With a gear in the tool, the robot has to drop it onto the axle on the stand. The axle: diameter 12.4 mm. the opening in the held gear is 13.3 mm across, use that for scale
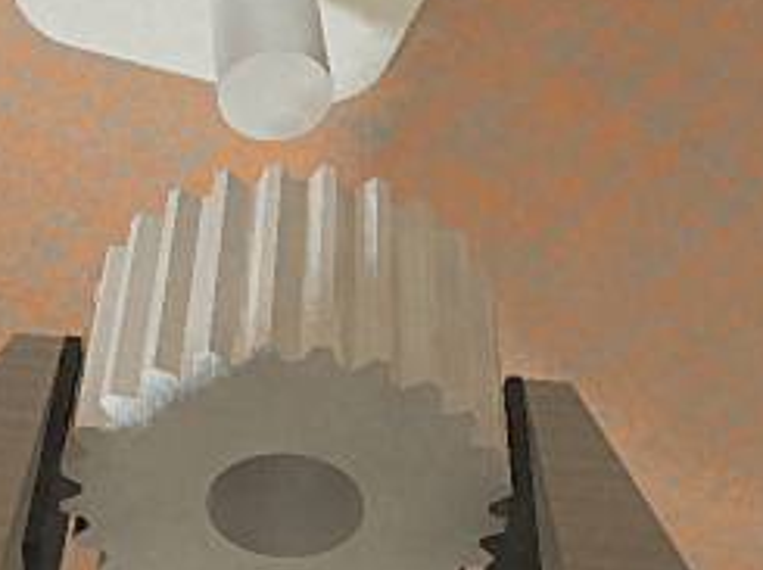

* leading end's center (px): (295, 324)
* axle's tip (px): (275, 96)
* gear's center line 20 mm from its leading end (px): (286, 484)
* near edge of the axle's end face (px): (270, 51)
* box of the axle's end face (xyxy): [218, 50, 333, 140]
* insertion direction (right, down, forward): [-0.11, -0.74, 0.66]
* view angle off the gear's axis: 42.5°
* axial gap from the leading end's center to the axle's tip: 32.6 mm
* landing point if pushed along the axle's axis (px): (266, 100)
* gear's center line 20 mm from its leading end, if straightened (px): (317, 497)
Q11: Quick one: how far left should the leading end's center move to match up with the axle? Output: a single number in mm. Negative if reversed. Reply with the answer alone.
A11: -1.1
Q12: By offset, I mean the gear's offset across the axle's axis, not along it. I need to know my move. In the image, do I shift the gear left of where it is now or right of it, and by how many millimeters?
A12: Right of it, 1.1 mm
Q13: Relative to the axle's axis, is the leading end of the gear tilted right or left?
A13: right
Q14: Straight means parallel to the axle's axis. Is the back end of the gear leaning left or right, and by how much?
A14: Left, 6.9°
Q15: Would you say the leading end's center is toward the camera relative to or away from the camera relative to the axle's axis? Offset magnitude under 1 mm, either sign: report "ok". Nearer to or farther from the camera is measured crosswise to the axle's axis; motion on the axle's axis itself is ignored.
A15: ok
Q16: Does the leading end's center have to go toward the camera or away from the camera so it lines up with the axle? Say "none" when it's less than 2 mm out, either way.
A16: none
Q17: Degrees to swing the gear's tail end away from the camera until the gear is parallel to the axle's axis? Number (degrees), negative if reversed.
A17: 6.2
